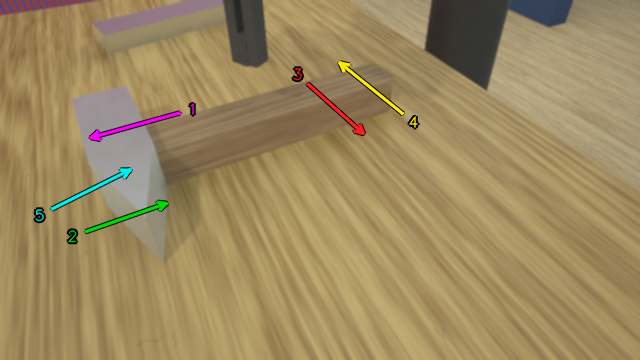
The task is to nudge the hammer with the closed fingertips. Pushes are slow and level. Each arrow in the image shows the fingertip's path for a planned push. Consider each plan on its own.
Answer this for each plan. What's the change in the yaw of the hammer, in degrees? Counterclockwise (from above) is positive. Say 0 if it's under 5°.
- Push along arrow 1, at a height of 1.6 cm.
32
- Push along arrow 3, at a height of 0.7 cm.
-23
